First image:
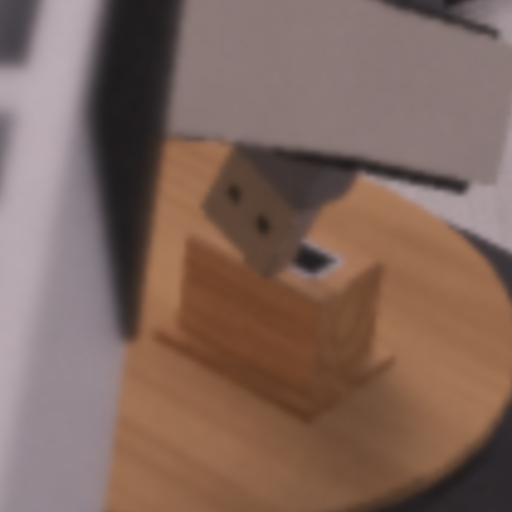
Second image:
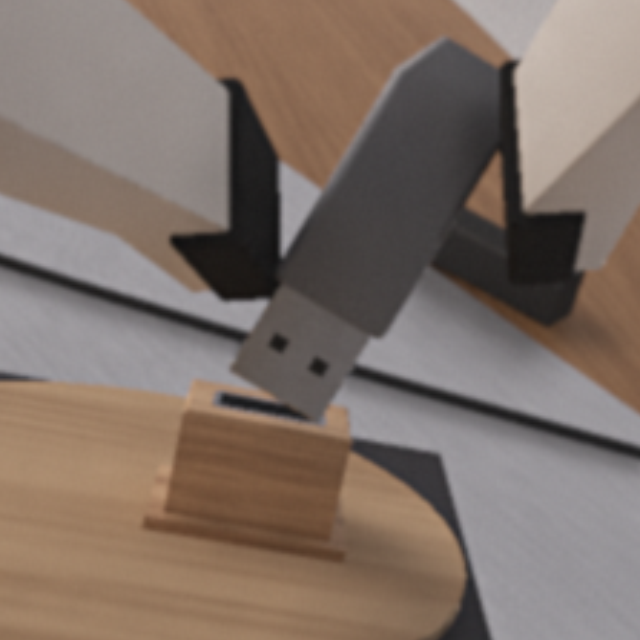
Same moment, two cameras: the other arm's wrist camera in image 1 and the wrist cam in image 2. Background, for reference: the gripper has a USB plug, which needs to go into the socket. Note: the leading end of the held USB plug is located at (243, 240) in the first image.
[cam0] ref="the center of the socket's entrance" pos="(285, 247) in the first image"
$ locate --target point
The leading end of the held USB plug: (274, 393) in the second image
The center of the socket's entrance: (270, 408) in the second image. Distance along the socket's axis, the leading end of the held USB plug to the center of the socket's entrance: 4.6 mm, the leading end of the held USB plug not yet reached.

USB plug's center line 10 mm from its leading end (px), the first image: (276, 177)
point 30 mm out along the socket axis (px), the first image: (310, 22)
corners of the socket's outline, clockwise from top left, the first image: (232, 235), (258, 220), (338, 260), (313, 276)
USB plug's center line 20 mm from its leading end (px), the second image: (364, 245)
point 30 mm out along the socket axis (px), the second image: (321, 170)
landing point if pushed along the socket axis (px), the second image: (266, 431)
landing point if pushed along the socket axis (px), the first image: (239, 274)

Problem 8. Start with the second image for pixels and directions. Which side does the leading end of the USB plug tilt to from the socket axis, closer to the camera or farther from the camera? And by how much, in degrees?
5° closer

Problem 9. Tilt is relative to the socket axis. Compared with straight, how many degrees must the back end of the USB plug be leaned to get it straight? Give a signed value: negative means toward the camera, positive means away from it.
-5°

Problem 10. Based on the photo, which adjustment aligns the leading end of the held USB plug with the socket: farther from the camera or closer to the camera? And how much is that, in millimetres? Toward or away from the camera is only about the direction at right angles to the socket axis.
8.2 mm farther

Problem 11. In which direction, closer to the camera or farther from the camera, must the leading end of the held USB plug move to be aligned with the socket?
farther

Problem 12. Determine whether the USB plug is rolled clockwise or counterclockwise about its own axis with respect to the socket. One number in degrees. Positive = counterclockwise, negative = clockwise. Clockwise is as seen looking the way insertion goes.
-6

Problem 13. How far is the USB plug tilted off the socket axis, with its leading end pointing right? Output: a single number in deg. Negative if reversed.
-19

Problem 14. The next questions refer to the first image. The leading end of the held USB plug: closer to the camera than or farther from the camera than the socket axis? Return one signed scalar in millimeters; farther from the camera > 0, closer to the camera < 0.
-6.6

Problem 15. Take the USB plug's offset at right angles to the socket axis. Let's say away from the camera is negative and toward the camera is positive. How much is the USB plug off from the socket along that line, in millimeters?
+6.6 mm
